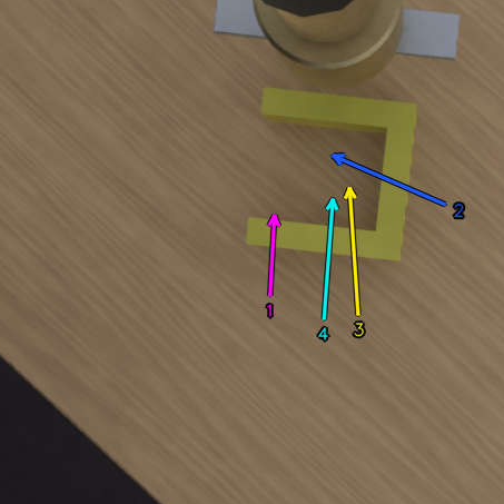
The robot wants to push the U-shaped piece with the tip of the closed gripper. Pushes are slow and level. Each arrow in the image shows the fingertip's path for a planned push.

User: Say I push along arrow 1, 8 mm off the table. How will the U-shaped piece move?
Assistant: It slides, and turns clockwise by about 10° (seen from above).
